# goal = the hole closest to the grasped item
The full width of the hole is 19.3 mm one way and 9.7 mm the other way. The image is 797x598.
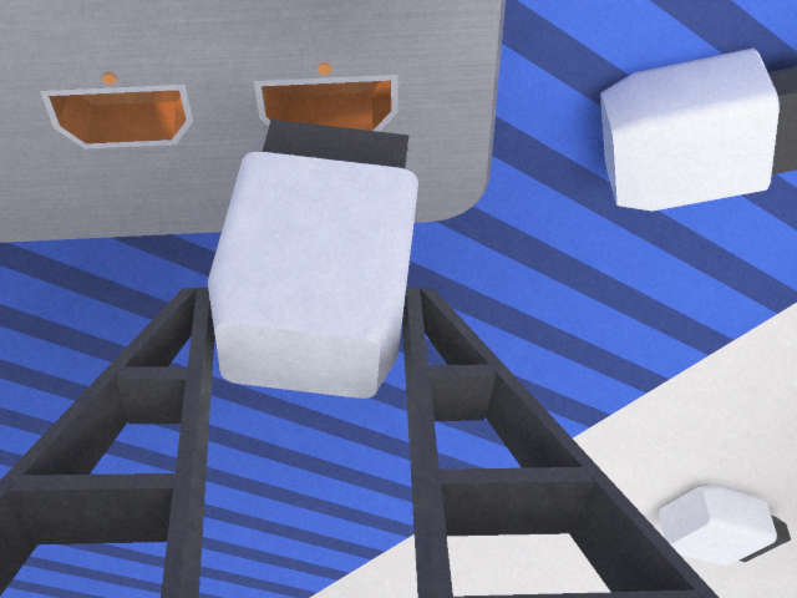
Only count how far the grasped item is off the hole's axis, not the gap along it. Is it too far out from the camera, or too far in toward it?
Too far in toward the camera, 6 mm.
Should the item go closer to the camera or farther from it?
Farther
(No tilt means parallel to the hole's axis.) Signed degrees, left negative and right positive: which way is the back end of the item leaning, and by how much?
-8.7°
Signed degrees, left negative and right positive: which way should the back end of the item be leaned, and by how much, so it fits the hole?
+8.7°
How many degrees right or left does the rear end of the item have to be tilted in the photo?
8.7° right.
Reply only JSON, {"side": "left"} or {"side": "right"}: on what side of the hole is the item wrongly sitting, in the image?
{"side": "right"}
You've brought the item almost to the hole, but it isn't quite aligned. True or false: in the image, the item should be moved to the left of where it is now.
True
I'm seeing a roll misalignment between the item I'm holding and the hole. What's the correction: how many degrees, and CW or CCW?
4.5° CCW
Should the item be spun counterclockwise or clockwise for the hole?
Counterclockwise
